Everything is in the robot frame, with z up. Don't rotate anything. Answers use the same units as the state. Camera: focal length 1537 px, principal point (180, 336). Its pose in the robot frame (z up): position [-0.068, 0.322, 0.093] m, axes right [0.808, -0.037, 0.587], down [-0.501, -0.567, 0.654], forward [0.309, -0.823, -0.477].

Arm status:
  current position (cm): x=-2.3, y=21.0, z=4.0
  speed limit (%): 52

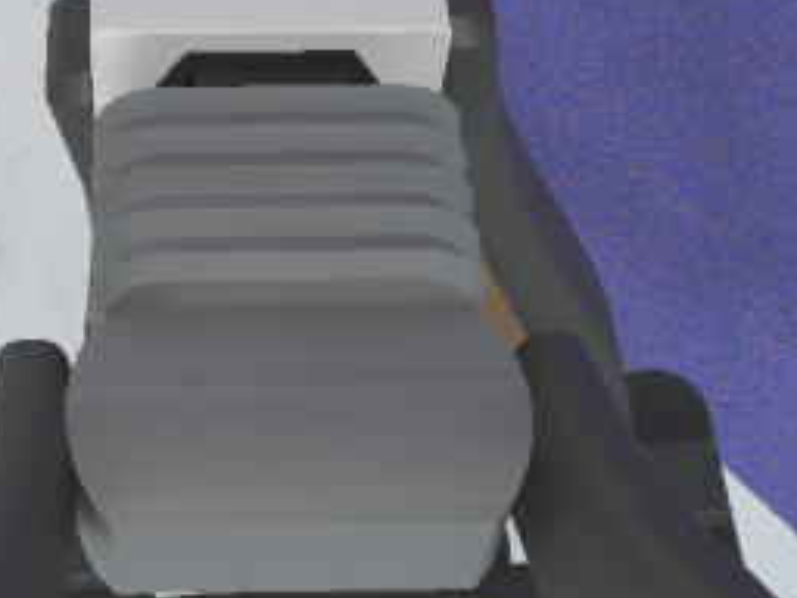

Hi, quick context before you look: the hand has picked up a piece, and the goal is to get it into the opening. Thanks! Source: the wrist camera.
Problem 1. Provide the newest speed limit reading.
52%
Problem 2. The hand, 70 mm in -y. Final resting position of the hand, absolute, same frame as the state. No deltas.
x=-2.3, y=14.0, z=4.0
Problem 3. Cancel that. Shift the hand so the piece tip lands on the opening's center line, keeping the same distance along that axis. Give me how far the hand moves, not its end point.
x=0.0, y=0.0, z=0.0
